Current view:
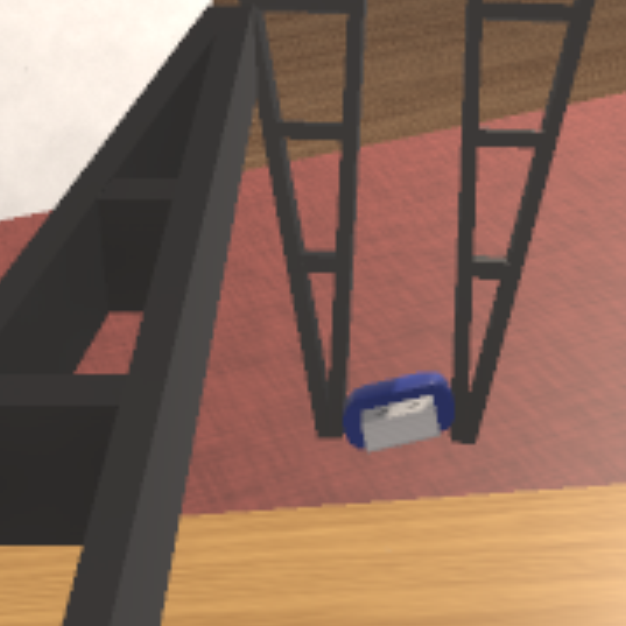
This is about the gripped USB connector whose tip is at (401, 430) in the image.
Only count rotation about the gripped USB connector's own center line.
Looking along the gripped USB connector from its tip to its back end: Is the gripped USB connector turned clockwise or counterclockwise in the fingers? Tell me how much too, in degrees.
counterclockwise, 13.9°
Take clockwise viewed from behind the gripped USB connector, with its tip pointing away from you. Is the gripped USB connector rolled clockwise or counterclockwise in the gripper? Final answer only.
clockwise
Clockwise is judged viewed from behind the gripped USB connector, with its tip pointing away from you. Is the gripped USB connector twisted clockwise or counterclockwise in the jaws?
clockwise
